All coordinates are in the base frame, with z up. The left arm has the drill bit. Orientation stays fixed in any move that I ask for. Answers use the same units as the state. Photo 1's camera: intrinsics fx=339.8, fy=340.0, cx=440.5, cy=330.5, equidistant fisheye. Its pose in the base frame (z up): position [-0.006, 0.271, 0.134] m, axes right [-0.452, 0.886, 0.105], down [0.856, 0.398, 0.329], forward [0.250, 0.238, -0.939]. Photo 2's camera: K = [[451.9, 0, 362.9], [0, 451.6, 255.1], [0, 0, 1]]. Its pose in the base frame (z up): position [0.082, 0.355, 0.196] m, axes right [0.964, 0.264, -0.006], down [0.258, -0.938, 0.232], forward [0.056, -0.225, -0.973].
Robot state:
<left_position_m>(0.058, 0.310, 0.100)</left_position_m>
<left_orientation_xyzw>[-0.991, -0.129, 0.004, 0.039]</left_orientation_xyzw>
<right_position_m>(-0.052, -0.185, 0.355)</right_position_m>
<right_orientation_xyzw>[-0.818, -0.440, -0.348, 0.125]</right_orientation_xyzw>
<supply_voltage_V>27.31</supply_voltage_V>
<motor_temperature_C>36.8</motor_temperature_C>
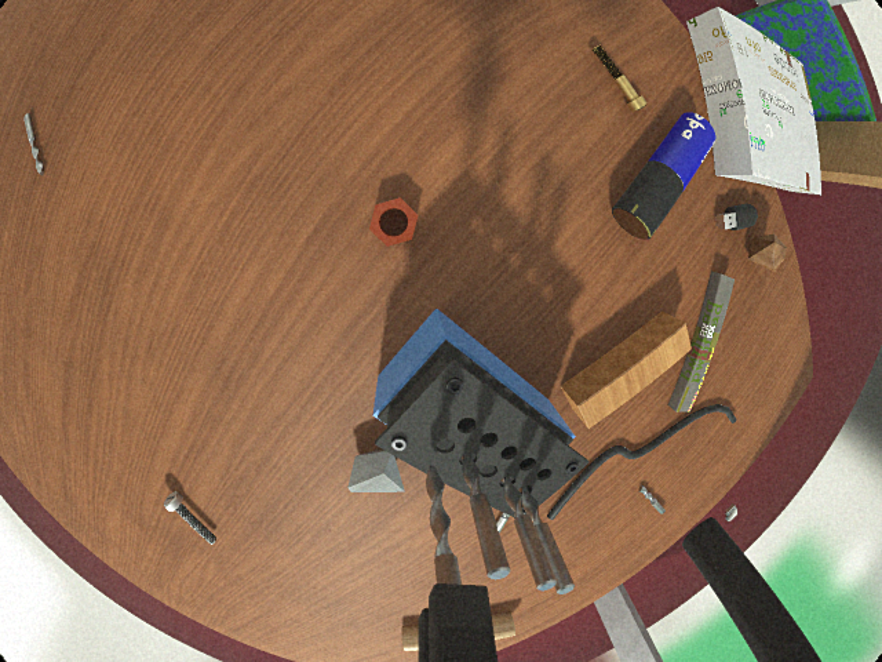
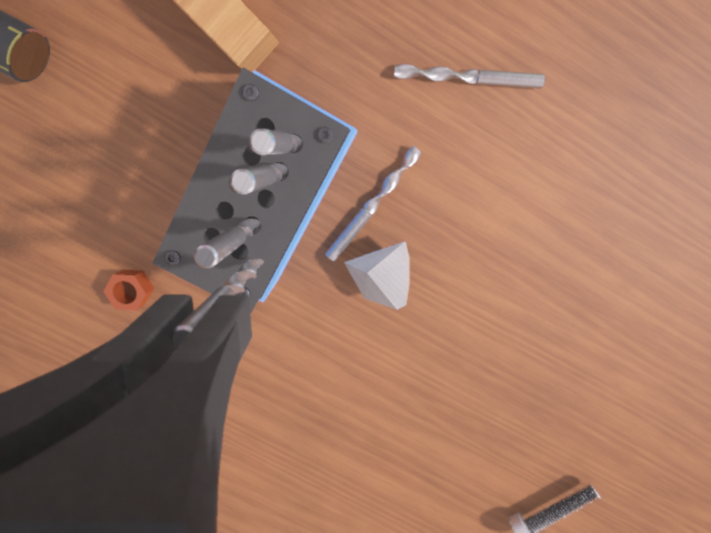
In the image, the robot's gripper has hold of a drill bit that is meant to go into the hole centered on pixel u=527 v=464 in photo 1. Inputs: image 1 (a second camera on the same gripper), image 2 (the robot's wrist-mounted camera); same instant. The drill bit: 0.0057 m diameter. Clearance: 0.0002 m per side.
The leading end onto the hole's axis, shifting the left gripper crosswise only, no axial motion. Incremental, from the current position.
(-0.010, 0.033, 0.000)
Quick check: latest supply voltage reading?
27.31 V
